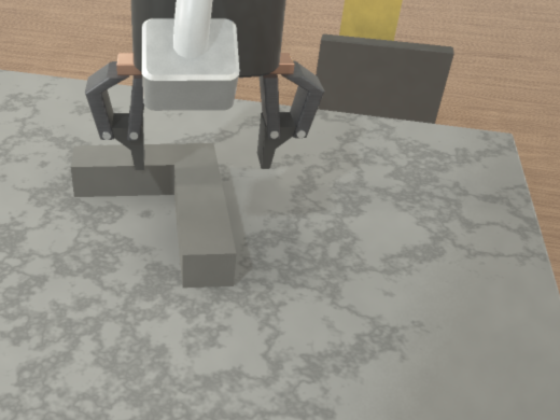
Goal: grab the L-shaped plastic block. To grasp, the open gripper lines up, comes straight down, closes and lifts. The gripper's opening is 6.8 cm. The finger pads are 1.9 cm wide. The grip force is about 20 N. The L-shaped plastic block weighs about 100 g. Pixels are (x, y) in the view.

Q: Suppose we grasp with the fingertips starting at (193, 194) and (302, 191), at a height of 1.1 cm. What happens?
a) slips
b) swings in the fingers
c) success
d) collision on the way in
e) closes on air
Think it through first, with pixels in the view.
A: Way in: a finger hits the L-shaped plastic block at (186, 187).
Answer: d
